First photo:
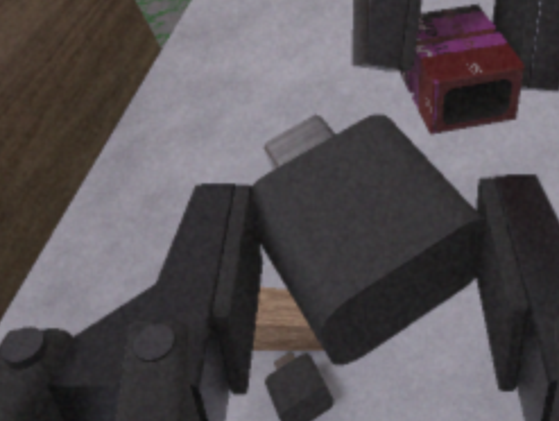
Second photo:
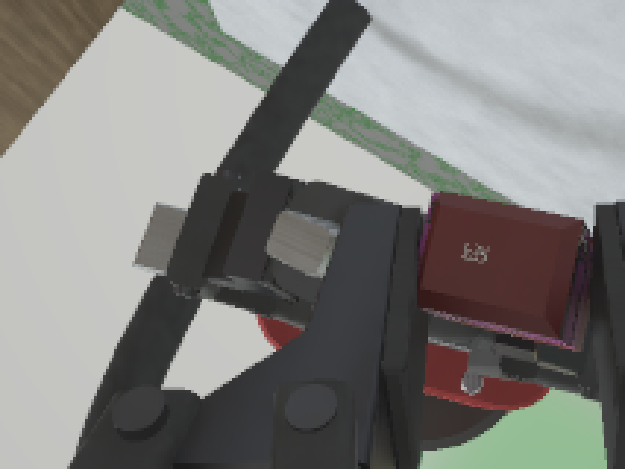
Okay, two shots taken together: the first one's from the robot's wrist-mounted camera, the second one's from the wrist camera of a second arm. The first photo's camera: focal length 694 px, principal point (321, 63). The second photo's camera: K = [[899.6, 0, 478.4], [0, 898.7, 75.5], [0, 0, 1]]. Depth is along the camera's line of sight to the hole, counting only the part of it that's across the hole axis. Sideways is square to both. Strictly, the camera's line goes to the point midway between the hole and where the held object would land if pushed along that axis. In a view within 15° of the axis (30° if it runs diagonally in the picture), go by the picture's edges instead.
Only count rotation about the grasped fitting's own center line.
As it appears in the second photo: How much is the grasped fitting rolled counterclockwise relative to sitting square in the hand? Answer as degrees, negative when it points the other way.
-6.7
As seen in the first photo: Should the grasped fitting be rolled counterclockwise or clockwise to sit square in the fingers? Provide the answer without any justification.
clockwise
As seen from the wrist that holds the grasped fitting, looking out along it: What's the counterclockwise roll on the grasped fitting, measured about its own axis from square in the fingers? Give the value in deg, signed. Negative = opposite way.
6.7
